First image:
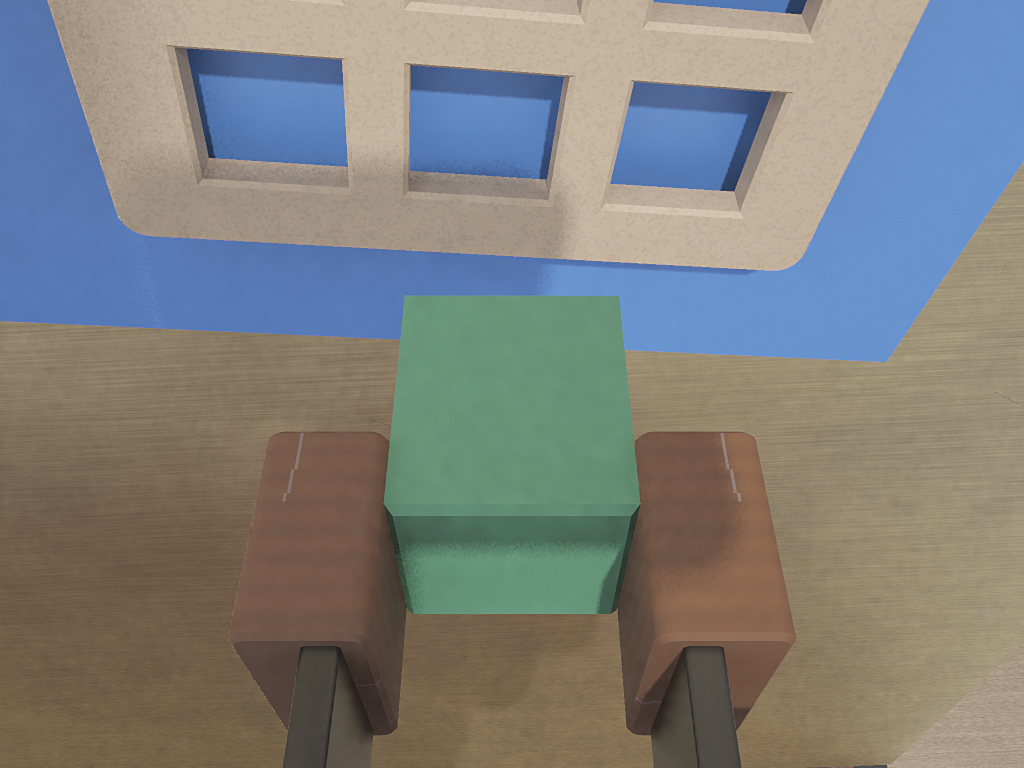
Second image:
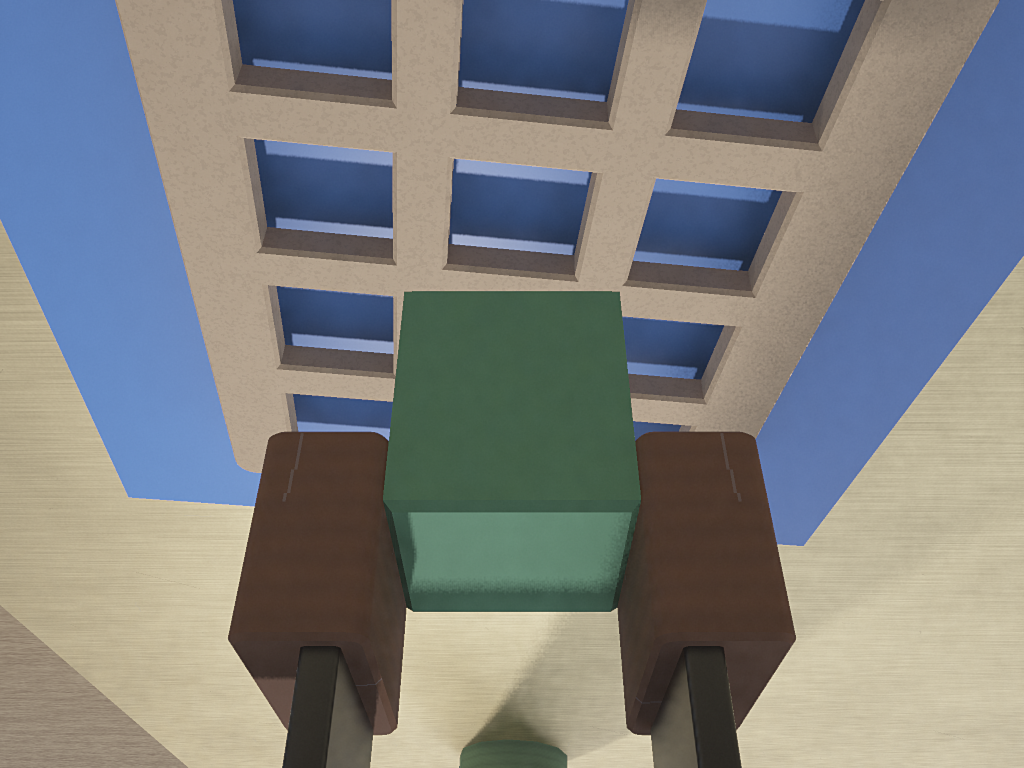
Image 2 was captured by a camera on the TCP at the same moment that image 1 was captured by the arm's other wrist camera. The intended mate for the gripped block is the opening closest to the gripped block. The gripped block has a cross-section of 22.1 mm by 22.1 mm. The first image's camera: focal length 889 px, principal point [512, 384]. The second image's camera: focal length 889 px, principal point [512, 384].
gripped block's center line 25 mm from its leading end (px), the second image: [511, 556]
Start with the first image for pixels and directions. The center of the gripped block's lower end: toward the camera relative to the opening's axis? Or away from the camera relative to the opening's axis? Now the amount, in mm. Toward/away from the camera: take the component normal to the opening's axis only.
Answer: toward, 7.8 mm
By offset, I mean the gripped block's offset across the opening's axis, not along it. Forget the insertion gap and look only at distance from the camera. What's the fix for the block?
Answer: Move it away from the camera.
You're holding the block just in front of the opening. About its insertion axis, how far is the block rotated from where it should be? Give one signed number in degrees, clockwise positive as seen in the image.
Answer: -6°
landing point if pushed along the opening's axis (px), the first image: [503, 96]
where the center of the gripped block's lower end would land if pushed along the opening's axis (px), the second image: [520, 95]
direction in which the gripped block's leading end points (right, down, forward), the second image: [0.00, -0.79, 0.62]
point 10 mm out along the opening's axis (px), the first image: [484, 183]
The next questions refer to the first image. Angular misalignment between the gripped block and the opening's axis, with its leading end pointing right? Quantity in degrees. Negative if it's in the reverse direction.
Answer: 1
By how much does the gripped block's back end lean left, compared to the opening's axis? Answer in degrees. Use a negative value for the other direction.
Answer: 1
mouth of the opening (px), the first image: [484, 140]
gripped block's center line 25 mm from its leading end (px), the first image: [512, 559]
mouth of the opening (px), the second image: [542, 47]
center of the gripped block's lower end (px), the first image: [512, 358]
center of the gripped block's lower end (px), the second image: [511, 354]
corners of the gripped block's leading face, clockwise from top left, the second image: [412, 291], [611, 291], [596, 408], [427, 408]
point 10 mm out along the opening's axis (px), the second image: [542, 88]
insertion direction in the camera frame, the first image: [-0.03, -0.79, 0.61]
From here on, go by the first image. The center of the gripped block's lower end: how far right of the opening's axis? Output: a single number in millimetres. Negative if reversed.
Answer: 3.0
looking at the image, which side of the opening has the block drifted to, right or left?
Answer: right
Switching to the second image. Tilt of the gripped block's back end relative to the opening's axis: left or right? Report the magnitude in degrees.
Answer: right, 1 degree
